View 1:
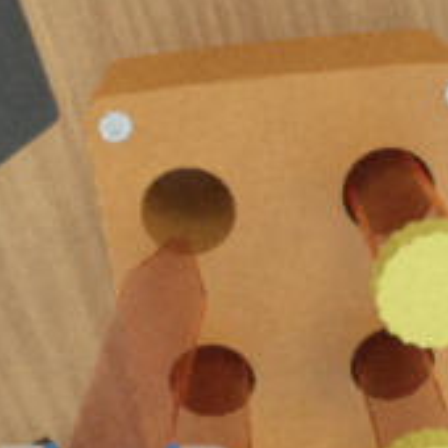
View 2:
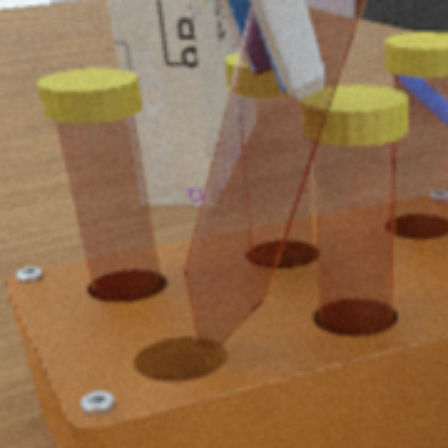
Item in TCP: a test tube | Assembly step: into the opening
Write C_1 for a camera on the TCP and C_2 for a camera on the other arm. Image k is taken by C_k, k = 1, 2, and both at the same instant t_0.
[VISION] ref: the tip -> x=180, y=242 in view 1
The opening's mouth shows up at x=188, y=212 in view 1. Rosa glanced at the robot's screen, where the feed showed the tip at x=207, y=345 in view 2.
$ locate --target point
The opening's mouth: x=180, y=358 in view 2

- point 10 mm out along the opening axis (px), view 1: x=187, y=234
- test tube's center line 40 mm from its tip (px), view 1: x=126, y=422
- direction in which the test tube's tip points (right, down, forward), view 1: [0.22, -0.78, 0.59]
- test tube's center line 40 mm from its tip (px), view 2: x=272, y=126
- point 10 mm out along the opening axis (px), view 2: x=172, y=306
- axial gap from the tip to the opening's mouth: 2.4 mm
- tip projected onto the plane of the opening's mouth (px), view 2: x=209, y=356
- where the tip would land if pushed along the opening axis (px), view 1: x=181, y=237

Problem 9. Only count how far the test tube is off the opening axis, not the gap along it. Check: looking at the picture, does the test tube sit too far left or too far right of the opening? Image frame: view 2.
Too far right

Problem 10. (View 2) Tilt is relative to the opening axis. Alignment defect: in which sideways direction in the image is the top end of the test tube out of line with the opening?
Right

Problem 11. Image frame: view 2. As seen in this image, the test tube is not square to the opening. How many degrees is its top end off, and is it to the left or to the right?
20 degrees, to the right

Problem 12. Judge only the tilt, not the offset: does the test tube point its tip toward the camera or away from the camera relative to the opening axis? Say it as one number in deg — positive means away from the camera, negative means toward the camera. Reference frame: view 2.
8

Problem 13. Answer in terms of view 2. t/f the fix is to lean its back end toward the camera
false
